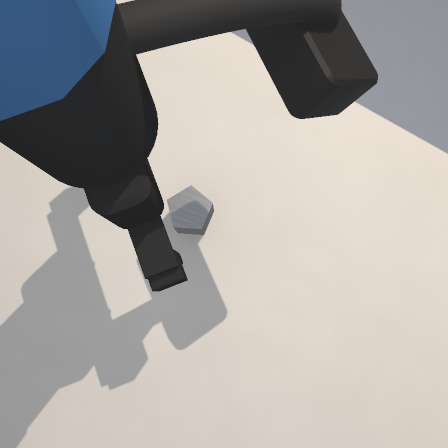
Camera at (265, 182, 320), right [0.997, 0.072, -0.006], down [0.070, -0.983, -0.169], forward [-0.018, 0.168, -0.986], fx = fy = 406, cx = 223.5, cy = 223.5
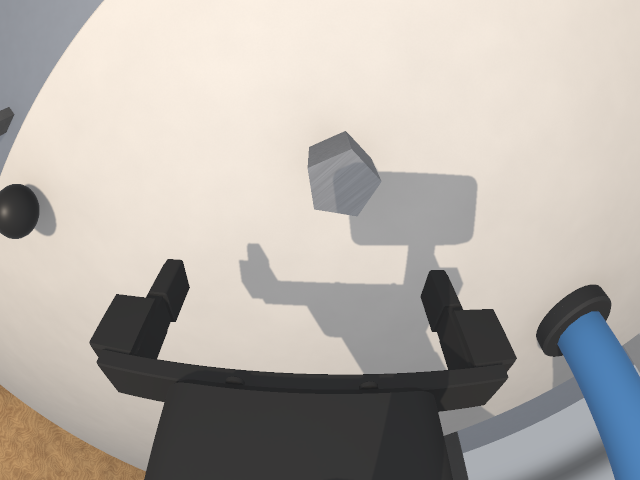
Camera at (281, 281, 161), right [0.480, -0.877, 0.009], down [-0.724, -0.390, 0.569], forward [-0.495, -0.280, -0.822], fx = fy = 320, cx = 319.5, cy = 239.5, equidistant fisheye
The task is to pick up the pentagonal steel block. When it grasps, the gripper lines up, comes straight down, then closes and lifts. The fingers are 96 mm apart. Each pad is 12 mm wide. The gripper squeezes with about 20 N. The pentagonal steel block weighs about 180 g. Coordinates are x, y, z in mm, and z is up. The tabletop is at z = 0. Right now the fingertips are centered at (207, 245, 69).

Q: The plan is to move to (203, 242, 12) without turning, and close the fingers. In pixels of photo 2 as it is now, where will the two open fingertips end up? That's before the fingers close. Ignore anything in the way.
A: (223, 212) and (396, 220)

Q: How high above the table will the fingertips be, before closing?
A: 12 mm

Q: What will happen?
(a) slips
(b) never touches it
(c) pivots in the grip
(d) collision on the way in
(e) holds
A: b
